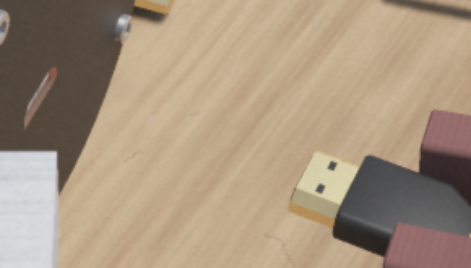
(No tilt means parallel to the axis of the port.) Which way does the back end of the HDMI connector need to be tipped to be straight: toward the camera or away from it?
The back end needs to be tipped away from the camera.
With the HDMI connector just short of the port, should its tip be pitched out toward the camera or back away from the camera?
Out toward the camera
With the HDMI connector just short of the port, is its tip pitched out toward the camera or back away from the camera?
Back away from the camera
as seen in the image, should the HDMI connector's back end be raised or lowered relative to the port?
it should be raised.
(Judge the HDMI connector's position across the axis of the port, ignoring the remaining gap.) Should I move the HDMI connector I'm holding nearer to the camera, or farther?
I should move it nearer.
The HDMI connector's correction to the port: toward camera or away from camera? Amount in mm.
Toward camera, 5 mm.
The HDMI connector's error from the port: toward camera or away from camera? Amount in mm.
Away from camera, 5 mm.
